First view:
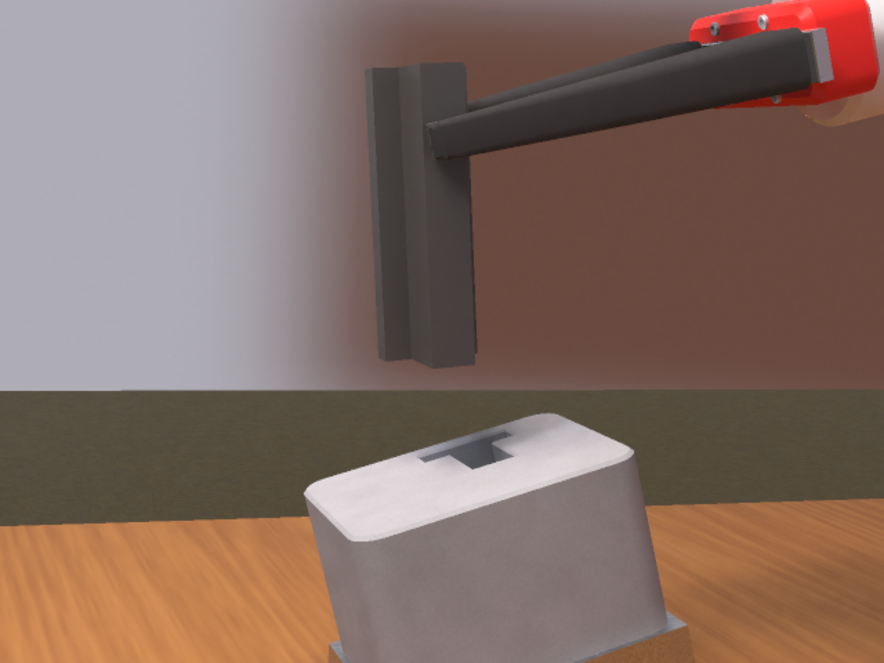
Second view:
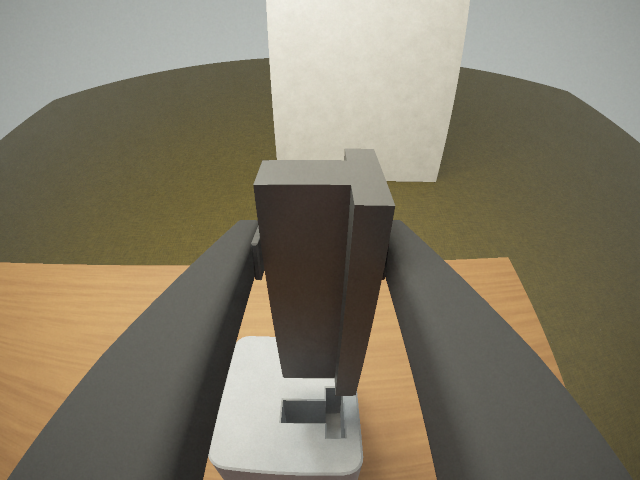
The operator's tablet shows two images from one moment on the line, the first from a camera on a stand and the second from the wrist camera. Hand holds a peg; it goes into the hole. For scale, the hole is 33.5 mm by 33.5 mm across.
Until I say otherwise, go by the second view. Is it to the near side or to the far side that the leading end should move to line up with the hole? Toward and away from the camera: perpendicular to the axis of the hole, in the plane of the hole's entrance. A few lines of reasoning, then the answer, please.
The second view: leading end at x=318, y=364, hole at x=312, y=411
The first view: leading end at x=438, y=360, hole at x=478, y=451
Let g be the gap along the axis, d the offset away from the second view's camera, and s the offset to the right in the second view
s ≈ 3.4 mm
In the second view it looks 22.4 mm out along the axis: 0.52 g + 0.85 d - 0.02 s = 22.4
In the first view it looks 33.1 mm out along the axis: 0.96 g - 0.08 d + 0.26 s = 33.1
Solving: g = 34.0 mm, d = 5.6 mm
So: near side
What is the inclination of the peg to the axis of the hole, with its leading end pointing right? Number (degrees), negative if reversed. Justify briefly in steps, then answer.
Leading end at x=318, y=364
50 mm back along its center line: x=319, y=296
If it were straight, that would be at x=318, y=279
The difference has a component of 0.5 px right
At about 2.72 px/mm, that's 0.5 / 2.72 = 0.2 mm
Its rear end leans asin(0.2 / 50) = 0° that way
So: 0
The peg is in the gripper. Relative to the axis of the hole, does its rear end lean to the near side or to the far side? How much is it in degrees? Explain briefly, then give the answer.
Leading end at x=318, y=364
50 mm back along its center line: x=319, y=296
If it were straight, that would be at x=318, y=279
The difference has a component of 14.8 px to the near side
At about 1.61 px/mm, that's 14.8 / 1.61 = 9.2 mm
Its rear end leans asin(9.2 / 50) = 11° that way, so its leading end points to the far side
So: 11 degrees to the near side
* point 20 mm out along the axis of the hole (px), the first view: x=465, y=396
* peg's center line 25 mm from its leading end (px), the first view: x=435, y=286
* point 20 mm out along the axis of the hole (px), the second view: x=312, y=390
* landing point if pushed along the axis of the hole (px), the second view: x=318, y=402
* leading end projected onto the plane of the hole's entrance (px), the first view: x=459, y=454
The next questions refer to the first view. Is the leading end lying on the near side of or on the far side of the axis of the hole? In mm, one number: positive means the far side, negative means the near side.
1.6
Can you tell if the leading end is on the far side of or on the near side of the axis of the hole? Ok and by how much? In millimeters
1.6 mm to the far side
